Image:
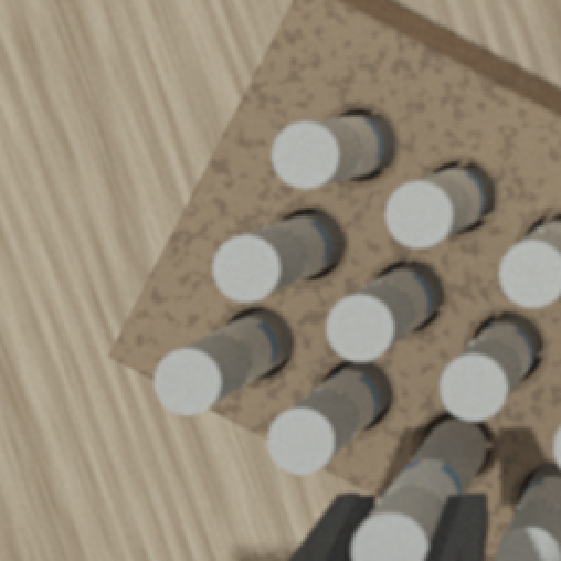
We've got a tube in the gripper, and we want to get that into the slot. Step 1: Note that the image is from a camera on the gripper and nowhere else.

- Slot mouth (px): (453, 449)
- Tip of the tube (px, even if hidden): (458, 446)
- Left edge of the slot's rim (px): (417, 449)
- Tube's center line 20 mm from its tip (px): (426, 494)
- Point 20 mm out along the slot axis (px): (416, 498)
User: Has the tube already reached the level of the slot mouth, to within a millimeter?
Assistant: Yes
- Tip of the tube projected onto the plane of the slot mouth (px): (458, 445)
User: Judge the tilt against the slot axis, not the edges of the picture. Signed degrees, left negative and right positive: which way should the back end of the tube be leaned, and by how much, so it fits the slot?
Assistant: -2.0°
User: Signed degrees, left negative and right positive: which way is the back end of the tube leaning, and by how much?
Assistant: +2.0°
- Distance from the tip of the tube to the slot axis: 1.0 mm
